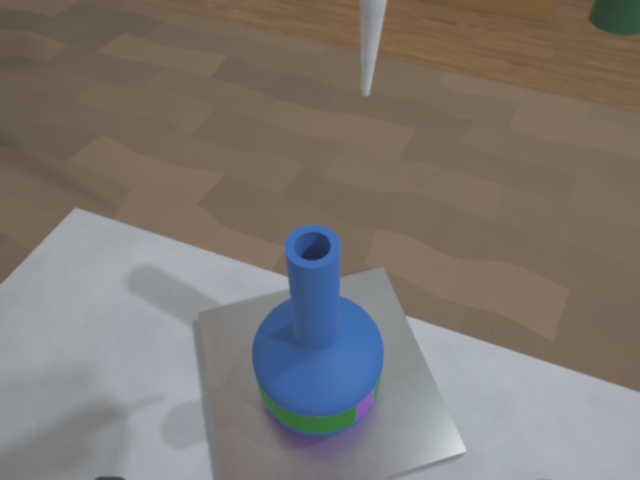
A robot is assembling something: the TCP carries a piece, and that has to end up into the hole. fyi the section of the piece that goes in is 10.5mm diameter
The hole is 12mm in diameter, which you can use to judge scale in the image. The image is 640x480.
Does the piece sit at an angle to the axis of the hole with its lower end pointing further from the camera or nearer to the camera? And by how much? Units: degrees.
further, 3°

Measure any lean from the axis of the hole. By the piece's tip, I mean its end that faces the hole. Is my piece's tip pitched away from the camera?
Yes.

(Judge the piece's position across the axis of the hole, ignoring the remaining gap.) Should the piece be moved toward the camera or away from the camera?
toward the camera

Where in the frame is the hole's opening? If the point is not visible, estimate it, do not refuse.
(312, 245)

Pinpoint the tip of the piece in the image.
(365, 93)

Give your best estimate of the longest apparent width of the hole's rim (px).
37 px

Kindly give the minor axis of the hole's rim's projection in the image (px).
29 px

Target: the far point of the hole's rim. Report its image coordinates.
(313, 231)

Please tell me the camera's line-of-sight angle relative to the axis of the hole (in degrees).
39°

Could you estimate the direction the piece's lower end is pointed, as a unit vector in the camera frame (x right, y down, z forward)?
[0.00, 0.59, 0.80]

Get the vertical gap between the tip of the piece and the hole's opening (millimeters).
43 mm

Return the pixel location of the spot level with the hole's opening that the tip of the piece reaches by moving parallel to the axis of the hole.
(359, 201)
